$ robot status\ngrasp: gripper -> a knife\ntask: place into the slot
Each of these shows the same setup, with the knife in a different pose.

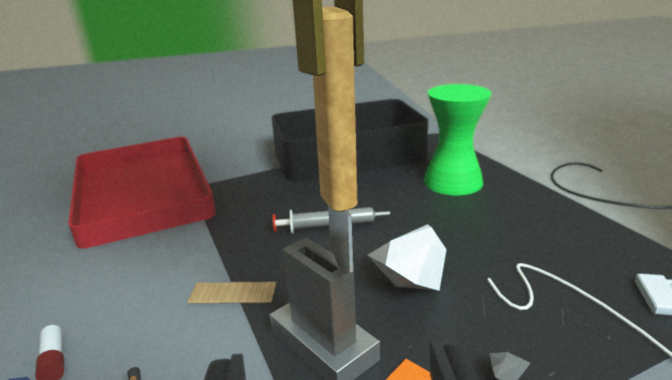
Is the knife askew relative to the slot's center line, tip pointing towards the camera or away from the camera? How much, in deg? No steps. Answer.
1.3° away
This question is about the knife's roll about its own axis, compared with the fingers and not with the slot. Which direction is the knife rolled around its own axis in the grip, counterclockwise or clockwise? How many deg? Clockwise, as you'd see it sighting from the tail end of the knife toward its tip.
19.1° clockwise
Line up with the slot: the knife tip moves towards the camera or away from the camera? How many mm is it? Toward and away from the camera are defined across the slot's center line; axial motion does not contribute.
16 mm away
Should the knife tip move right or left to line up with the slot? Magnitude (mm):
13 mm left
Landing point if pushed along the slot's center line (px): [341, 273]
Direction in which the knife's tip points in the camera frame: [0.04, 0.88, 0.48]

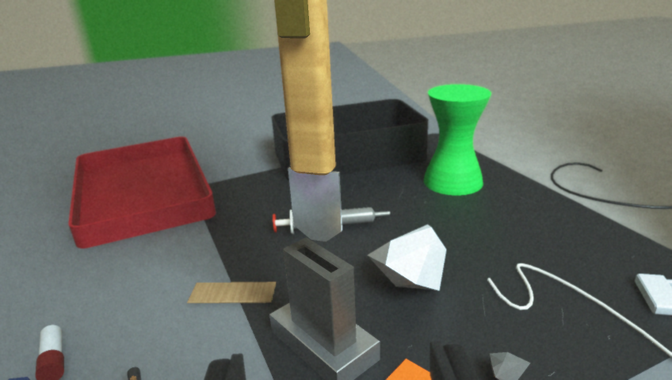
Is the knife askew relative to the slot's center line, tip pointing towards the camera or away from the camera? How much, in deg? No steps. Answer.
0.0°
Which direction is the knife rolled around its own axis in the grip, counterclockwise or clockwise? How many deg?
0.9° counterclockwise
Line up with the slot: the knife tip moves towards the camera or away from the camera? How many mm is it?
6 mm away
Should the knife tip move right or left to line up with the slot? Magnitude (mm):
2 mm left
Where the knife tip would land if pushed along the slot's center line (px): [320, 263]
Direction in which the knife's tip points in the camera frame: [0.05, 0.89, 0.46]
